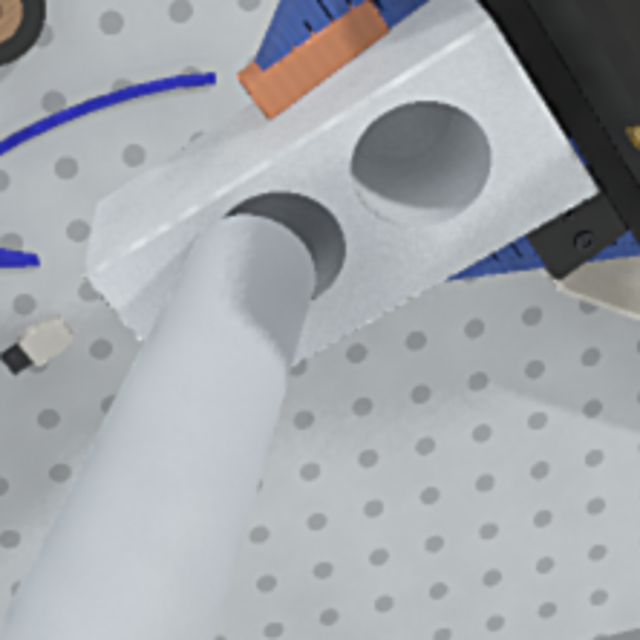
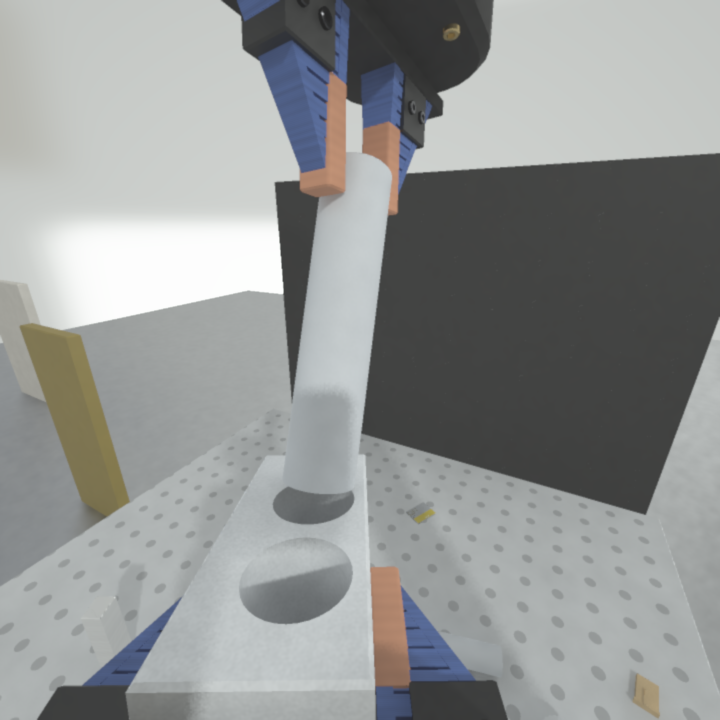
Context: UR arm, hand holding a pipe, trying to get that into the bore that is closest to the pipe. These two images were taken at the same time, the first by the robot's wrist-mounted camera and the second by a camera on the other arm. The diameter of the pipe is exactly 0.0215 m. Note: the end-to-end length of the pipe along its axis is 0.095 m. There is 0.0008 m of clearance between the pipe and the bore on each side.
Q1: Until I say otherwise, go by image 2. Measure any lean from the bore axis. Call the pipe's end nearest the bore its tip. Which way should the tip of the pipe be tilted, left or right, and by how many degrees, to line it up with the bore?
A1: Right, 9.2 degrees

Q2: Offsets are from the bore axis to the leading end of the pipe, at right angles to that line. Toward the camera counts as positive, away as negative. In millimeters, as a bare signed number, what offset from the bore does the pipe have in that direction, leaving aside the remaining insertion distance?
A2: -4.7

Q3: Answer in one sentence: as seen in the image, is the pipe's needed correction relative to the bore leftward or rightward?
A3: Its needed correction is leftward.

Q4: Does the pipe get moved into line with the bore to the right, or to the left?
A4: left

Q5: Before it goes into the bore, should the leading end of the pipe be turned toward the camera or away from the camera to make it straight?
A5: away

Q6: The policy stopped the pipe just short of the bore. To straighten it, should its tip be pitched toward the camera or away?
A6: Its tip should be pitched away from the camera.
